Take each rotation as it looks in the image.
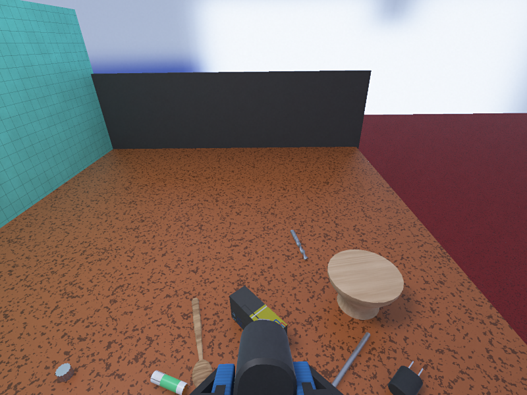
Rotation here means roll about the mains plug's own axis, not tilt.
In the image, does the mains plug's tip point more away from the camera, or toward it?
away
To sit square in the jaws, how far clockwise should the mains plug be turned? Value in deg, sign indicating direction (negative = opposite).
-6.4
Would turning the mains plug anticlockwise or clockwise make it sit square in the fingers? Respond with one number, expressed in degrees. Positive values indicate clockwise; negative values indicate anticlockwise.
-6.4
